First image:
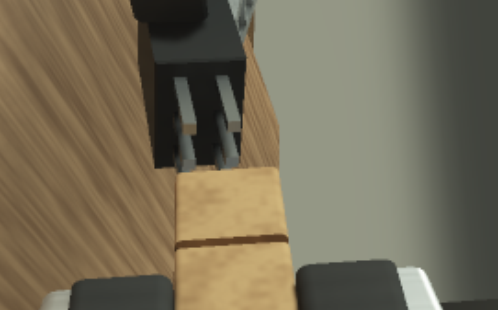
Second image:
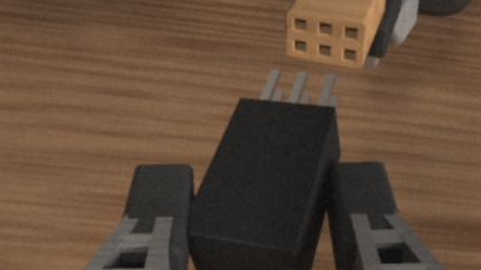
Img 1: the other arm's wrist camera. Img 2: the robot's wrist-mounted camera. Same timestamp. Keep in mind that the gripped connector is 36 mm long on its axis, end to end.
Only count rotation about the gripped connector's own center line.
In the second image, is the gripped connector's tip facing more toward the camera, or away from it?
Away

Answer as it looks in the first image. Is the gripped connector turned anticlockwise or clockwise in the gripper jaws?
Clockwise
